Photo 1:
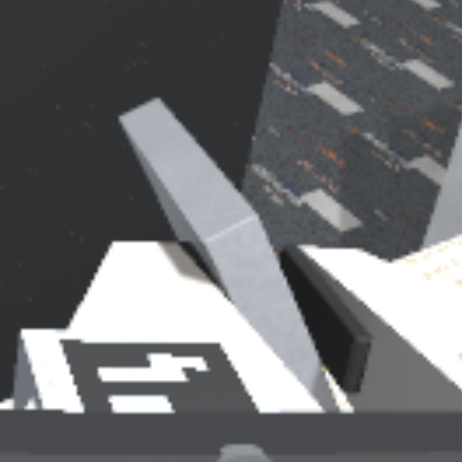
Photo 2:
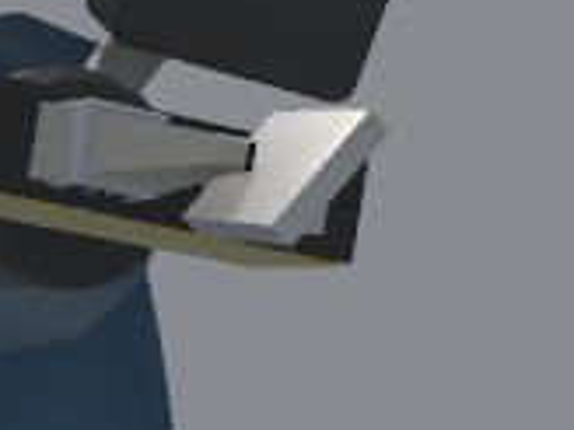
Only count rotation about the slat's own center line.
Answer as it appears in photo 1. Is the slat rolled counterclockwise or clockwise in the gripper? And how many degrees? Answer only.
Counterclockwise, 31°

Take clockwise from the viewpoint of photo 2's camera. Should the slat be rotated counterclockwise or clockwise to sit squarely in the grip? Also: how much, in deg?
Counterclockwise, 31°

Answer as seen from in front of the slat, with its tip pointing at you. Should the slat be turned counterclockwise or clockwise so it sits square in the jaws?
Counterclockwise
